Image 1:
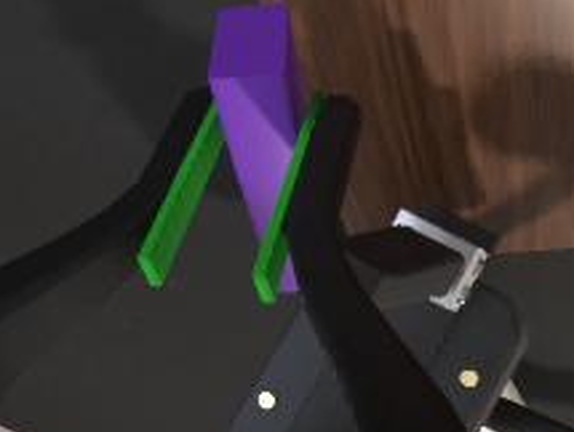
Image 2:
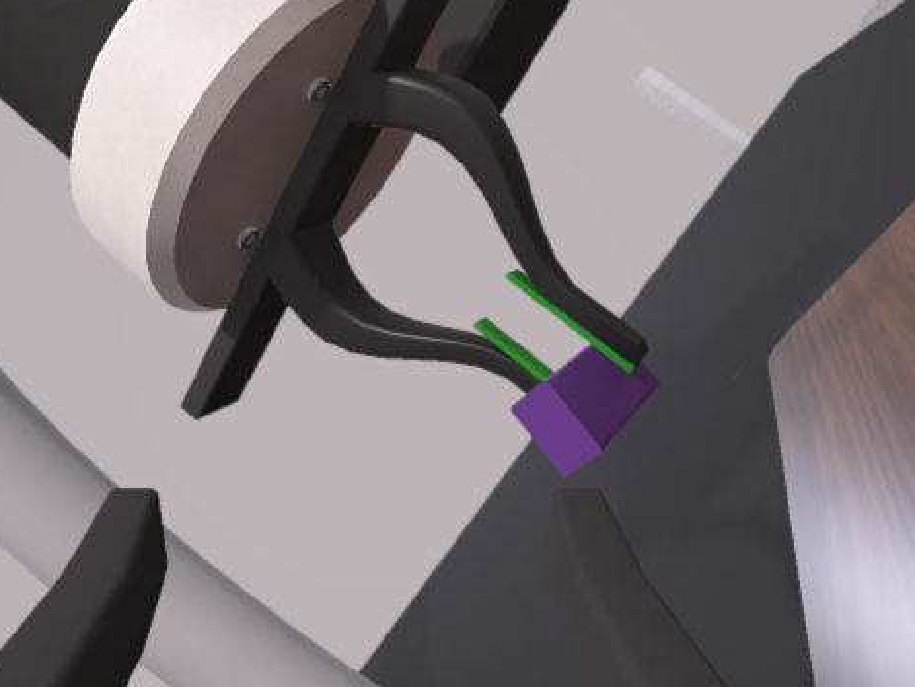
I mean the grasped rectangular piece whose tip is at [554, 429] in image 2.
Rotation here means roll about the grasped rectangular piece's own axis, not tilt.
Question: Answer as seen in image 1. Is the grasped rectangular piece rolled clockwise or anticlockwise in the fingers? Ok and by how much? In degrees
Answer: Anticlockwise, 14°
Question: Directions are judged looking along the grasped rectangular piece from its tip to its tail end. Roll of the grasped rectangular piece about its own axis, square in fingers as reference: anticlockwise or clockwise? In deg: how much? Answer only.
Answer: Clockwise, 14°
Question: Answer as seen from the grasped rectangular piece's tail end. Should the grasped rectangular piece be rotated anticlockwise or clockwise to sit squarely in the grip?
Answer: Clockwise
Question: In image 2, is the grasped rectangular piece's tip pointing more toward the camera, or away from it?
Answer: Toward
